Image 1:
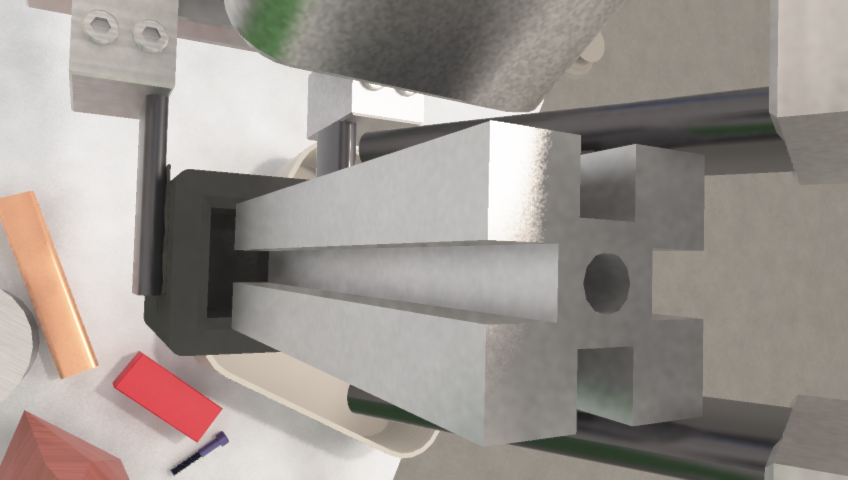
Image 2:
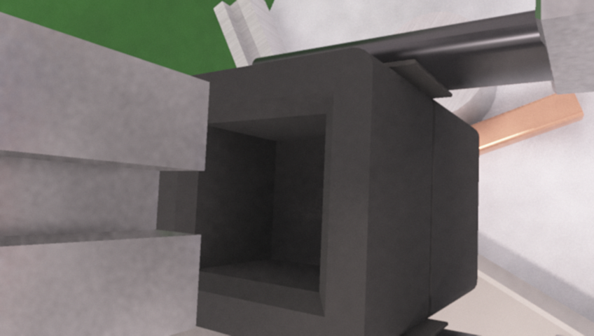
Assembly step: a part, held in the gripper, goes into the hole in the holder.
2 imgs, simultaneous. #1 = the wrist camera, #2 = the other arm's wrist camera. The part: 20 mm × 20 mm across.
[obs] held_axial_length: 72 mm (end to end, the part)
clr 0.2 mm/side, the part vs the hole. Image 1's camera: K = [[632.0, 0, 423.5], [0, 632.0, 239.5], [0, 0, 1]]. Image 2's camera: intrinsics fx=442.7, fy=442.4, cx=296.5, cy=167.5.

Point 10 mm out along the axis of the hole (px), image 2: [181, 195]
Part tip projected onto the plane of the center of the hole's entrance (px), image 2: [240, 202]
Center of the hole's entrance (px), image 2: [243, 198]

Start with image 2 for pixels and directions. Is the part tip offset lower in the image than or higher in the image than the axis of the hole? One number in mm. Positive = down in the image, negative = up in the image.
1

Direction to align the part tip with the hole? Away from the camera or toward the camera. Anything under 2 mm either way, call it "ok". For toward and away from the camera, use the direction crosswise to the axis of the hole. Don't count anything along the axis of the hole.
ok

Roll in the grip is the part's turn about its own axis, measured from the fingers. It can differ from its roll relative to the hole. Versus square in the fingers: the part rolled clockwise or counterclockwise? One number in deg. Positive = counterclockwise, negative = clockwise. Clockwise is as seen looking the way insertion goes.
1.1
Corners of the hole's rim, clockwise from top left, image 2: [190, 121], [317, 110], [309, 295], [181, 271]
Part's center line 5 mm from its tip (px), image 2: [75, 197]
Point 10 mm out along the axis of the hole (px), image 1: [281, 264]
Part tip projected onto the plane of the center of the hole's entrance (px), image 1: [269, 266]
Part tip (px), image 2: [127, 198]
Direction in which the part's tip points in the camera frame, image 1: [-0.48, 0.02, 0.88]
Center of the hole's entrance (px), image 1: [266, 263]
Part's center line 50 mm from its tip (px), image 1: [446, 275]
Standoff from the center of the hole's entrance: 16 mm
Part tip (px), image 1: [294, 267]
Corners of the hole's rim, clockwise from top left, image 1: [213, 206], [319, 213], [316, 317], [208, 318]
